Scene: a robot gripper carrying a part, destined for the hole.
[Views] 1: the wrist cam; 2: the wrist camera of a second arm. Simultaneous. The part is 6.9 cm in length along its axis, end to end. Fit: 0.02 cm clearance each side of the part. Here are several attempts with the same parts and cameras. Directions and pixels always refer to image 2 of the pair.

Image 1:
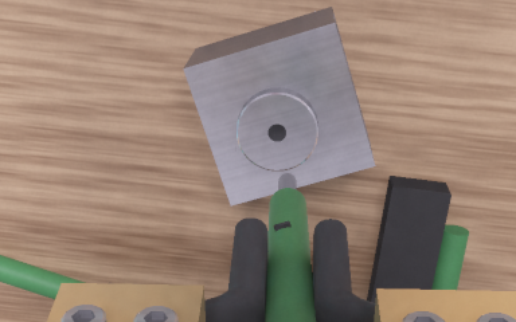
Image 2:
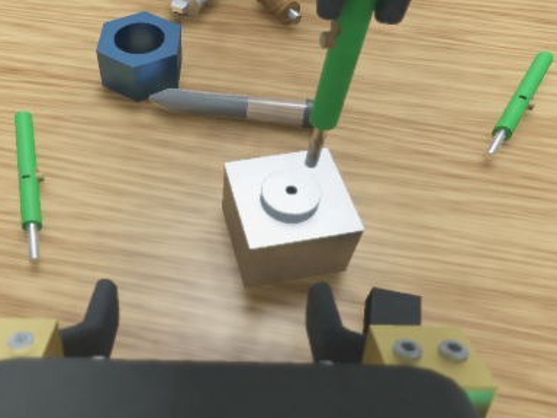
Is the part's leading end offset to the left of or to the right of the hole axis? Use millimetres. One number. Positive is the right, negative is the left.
3
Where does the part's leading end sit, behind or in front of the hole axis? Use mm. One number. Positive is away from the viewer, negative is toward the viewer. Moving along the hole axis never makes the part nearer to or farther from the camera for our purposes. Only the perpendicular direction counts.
-5
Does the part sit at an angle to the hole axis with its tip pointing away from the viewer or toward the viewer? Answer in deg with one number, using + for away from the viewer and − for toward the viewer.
-2
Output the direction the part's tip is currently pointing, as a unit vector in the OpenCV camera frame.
[-0.02, 0.56, 0.83]

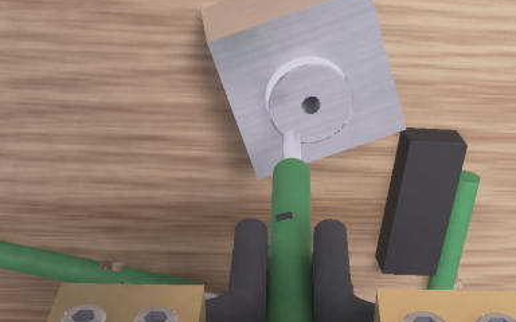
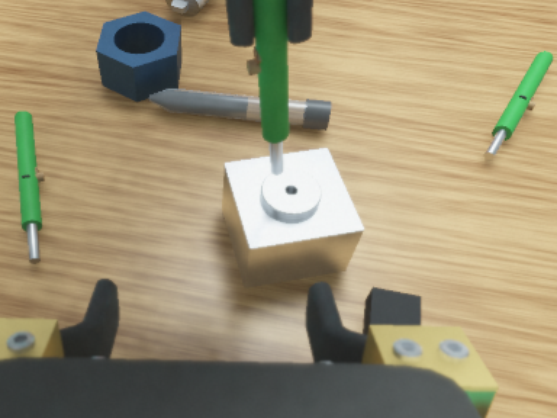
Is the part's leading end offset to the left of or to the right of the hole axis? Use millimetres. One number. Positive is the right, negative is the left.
-5
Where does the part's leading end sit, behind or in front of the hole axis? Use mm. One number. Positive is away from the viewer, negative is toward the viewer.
-3
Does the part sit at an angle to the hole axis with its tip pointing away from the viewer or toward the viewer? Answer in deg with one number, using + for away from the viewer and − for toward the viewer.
3
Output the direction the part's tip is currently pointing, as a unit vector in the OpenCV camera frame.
[0.17, 0.51, 0.84]
